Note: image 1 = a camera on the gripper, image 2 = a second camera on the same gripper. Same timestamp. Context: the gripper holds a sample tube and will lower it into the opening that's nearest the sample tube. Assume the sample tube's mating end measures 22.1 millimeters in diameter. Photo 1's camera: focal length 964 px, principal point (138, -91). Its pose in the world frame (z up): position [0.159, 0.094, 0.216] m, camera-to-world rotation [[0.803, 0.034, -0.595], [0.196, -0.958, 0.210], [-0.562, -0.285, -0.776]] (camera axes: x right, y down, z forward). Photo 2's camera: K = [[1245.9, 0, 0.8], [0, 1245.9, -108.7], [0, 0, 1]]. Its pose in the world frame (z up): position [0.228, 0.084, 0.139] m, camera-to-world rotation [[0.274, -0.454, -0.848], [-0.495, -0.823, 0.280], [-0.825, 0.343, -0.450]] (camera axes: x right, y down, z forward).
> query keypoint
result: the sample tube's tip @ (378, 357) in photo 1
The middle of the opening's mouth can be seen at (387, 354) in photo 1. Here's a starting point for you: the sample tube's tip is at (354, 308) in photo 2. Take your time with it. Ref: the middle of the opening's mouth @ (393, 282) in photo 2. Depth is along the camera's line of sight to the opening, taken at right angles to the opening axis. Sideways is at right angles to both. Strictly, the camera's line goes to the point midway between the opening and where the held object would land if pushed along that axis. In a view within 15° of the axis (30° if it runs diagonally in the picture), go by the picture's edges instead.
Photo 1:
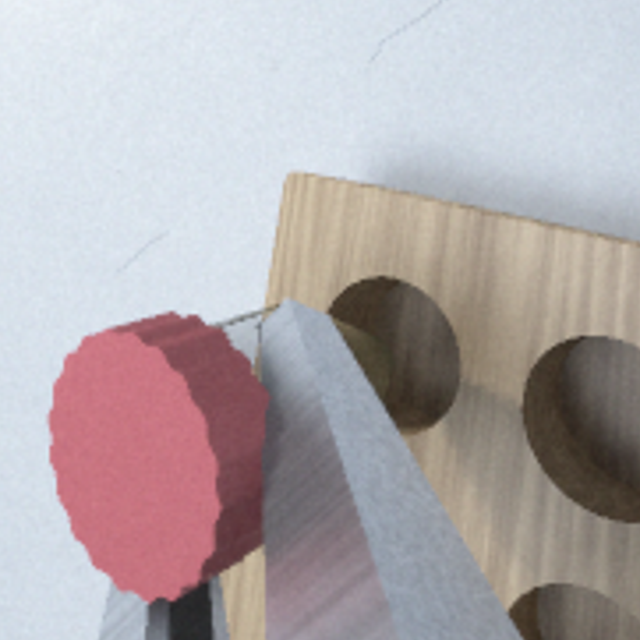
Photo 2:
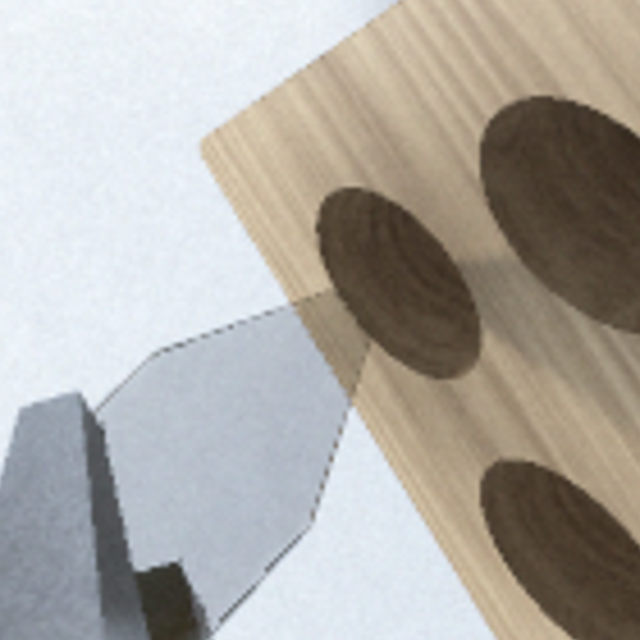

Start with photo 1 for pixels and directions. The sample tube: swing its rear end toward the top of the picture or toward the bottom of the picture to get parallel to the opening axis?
Up
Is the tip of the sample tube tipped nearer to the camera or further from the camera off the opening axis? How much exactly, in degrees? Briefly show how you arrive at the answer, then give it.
If it were straight, the sample tube would be seen about 22° from end-on
It's seen about 35° from end-on
Its rear end leans 35 - 22 = 13° further from the camera, so its tip points nearer to the camera
=> 13° nearer
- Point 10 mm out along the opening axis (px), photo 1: (363, 359)
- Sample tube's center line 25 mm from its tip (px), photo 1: (279, 397)
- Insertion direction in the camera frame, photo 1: [0.56, 0.29, 0.78]
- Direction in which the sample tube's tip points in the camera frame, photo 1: [0.71, 0.11, 0.70]
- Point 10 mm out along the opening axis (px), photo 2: (330, 328)
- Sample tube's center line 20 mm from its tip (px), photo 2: (226, 439)
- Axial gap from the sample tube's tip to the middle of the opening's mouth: 6.7 mm
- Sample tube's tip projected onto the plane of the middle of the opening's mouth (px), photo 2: (397, 278)
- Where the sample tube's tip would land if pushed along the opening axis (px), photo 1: (394, 354)
